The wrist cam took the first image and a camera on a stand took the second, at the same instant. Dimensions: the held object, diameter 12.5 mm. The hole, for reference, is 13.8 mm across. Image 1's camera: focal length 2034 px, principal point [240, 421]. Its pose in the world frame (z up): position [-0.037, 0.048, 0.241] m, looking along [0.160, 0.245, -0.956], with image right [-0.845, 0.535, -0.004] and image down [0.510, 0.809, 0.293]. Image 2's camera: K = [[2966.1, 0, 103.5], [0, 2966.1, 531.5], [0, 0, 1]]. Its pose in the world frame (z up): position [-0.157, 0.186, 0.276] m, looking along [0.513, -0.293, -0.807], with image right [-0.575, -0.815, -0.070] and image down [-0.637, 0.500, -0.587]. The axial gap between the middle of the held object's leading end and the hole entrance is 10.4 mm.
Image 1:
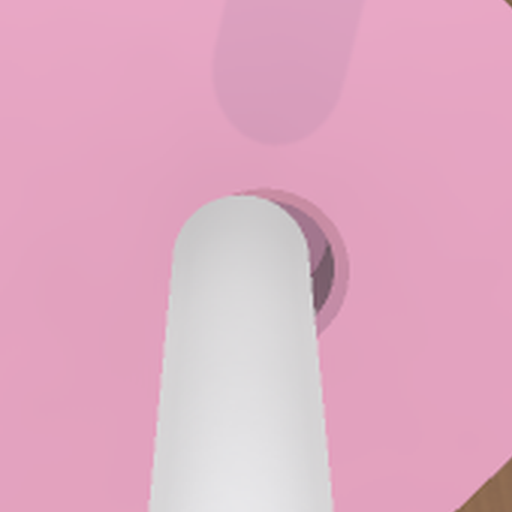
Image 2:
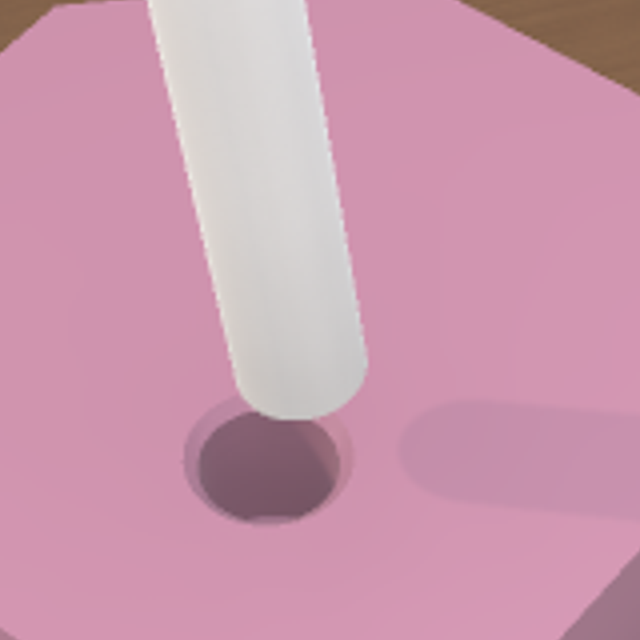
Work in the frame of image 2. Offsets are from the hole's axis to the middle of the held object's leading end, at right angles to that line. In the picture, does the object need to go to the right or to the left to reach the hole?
It needs to go to the left.

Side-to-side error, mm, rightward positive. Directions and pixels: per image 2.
3.4 mm

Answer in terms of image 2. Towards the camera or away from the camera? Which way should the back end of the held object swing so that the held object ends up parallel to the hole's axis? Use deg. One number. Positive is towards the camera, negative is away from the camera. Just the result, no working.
-1

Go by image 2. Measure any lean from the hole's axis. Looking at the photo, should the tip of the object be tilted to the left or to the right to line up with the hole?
To the left.

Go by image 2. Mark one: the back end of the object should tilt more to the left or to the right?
right

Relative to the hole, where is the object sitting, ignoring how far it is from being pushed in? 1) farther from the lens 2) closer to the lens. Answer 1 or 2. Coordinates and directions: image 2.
1
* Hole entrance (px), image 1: [264, 272]
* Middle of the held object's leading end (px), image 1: [240, 260]
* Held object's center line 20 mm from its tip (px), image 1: [240, 338]
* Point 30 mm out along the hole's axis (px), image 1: [266, 353]
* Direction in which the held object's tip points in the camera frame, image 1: [0.00, -0.40, 0.92]
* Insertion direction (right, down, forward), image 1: [0.00, -0.29, 0.96]
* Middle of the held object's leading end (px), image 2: [301, 367]
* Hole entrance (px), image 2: [268, 456]
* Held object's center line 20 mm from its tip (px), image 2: [272, 229]
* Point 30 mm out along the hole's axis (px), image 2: [259, 250]
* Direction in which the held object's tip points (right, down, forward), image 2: [0.18, 0.57, 0.80]
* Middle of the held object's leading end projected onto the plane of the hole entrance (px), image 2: [302, 435]
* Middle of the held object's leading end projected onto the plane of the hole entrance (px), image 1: [241, 237]

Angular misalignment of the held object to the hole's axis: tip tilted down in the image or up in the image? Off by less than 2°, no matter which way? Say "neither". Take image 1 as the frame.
Up

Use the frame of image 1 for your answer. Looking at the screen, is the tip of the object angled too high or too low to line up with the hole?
Too high
